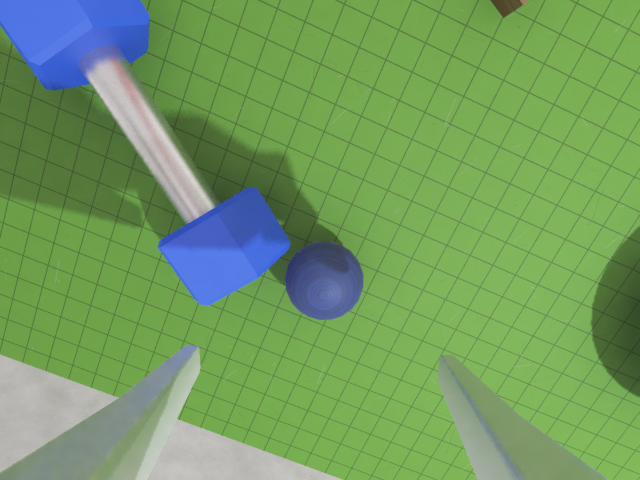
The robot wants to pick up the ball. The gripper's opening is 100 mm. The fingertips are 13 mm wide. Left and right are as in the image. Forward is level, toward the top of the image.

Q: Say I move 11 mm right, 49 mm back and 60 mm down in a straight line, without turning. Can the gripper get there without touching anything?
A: Yes.
